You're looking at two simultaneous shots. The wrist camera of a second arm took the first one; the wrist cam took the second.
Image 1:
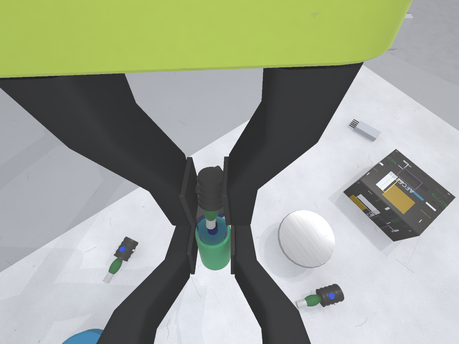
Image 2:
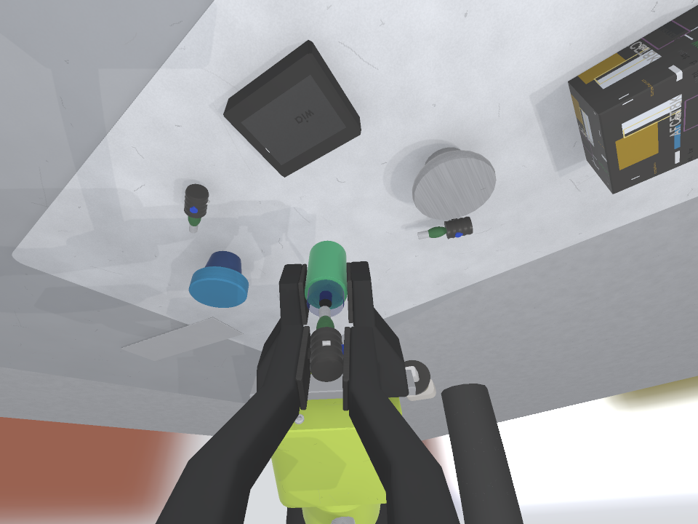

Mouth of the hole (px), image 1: [212, 224]
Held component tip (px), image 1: [210, 225]
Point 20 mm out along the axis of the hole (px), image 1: [209, 202]
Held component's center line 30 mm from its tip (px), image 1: [211, 182]
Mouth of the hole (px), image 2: [325, 303]
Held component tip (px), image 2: [324, 310]
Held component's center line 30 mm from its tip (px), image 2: [327, 361]
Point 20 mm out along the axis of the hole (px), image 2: [323, 338]
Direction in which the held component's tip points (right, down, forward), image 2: [-0.10, -0.47, 0.88]
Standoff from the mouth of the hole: 0.23 cm
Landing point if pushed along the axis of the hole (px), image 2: [324, 306]
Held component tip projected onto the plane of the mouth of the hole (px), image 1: [211, 227]
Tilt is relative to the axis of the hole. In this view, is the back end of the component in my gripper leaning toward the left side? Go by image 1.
No
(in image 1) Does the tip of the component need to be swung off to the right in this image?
Yes.
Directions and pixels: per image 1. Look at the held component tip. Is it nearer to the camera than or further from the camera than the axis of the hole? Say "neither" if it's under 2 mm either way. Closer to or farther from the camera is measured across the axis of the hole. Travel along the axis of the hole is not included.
neither
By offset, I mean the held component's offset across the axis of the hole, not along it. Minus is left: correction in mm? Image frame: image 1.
0.7 mm
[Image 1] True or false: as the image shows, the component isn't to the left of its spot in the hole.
False
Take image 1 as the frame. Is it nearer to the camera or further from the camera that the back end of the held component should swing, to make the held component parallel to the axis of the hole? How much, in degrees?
Nearer, 5.1 degrees
